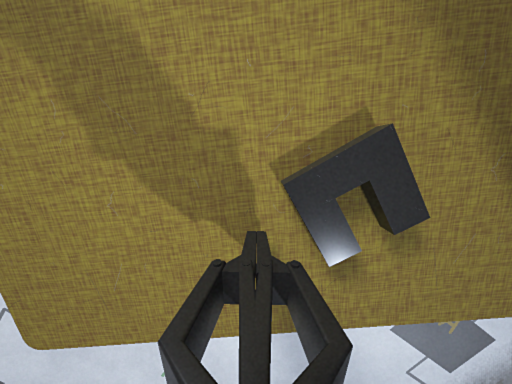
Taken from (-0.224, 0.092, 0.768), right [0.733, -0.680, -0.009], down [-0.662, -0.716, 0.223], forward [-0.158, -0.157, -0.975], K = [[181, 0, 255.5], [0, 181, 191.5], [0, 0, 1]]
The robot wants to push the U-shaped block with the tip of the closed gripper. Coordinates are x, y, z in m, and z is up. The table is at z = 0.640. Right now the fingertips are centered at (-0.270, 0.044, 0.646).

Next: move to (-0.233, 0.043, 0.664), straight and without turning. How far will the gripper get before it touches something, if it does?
All the way

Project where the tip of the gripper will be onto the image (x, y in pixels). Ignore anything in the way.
(301, 221)
